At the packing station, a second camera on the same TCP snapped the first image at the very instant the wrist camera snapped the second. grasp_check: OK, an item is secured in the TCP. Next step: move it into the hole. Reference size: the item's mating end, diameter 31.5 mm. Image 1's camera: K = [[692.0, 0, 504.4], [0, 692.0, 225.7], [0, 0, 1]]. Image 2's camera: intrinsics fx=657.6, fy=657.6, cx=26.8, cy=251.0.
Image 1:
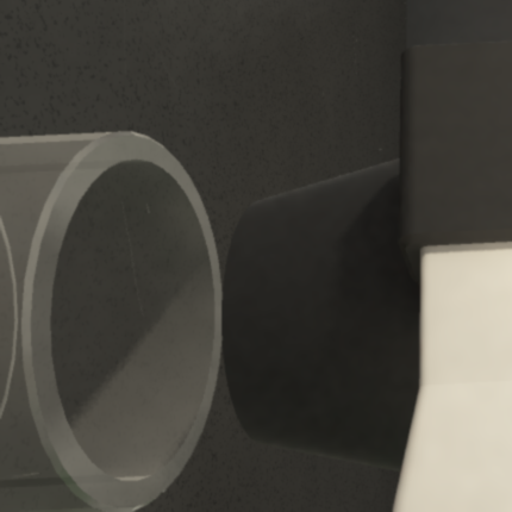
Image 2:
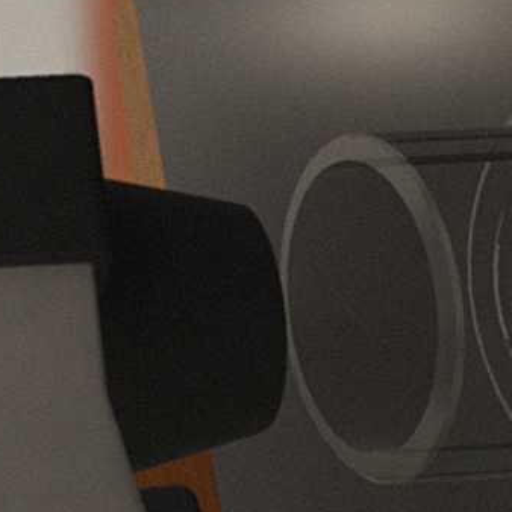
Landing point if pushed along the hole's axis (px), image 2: (350, 310)
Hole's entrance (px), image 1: (151, 315)
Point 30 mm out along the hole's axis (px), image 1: (445, 300)
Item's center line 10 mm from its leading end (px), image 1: (367, 314)
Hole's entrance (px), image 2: (346, 305)
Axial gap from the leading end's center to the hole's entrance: 11.9 mm
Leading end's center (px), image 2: (241, 316)
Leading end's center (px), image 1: (269, 319)

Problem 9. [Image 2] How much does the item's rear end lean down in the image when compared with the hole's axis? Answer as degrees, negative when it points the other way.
0

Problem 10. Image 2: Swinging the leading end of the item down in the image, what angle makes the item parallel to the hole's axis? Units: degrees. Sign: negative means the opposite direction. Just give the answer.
0

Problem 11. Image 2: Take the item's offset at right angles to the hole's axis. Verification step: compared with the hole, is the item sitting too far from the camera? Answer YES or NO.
NO
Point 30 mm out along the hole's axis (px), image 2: (73, 319)
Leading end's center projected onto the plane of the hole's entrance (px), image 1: (152, 325)
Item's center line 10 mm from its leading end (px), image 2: (149, 321)
